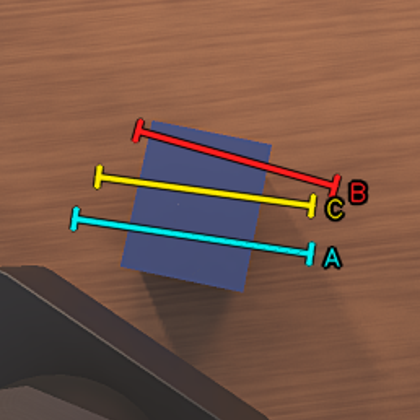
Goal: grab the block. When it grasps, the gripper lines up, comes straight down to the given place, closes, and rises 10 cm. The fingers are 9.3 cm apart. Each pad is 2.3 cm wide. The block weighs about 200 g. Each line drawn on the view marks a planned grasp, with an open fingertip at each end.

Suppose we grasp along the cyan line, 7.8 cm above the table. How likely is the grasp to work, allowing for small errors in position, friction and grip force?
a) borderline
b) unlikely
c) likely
b
